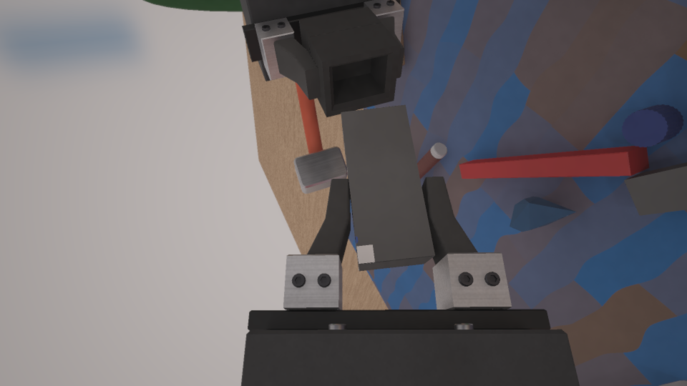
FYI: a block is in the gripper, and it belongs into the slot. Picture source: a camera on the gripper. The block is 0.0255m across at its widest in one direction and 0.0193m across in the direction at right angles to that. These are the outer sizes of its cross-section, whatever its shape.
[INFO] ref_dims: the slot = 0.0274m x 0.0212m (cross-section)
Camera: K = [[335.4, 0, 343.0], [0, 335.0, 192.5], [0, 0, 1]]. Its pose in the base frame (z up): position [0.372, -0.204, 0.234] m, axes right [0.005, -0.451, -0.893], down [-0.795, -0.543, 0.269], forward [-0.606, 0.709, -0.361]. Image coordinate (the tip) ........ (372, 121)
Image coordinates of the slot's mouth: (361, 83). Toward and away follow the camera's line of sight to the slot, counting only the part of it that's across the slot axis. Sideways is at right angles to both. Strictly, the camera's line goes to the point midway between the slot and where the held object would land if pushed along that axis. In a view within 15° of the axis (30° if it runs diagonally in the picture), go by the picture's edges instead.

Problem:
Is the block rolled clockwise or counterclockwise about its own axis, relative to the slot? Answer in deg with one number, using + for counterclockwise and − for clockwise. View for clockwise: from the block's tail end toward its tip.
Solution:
+5
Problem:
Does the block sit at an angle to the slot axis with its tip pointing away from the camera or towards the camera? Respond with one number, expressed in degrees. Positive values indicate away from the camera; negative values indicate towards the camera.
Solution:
-10
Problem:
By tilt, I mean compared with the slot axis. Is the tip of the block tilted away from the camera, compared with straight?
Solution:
No
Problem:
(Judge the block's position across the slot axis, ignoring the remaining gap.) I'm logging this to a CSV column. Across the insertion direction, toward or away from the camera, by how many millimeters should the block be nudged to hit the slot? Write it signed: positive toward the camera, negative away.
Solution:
-6
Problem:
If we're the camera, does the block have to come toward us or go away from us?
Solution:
away from us
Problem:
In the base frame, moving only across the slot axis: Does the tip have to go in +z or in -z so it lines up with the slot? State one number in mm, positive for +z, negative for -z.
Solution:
-7
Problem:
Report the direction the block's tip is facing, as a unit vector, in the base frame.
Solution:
[0.54, 0.80, -0.28]
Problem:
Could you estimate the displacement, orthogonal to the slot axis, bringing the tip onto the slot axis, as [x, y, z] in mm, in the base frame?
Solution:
[-2.2, -0.3, -7.4]
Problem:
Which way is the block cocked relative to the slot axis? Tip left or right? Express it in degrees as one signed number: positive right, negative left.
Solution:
+19
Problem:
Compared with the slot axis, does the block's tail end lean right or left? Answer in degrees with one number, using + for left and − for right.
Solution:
+19
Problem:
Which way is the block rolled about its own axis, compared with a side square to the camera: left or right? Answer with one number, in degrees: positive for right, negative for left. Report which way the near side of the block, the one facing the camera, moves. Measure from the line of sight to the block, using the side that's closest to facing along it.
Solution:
+7
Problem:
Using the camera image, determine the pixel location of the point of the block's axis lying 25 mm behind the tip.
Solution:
(380, 176)
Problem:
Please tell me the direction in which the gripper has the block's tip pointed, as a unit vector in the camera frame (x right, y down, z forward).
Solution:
[-0.10, -0.93, 0.34]
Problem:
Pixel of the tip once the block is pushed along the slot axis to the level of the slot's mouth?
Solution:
(347, 80)
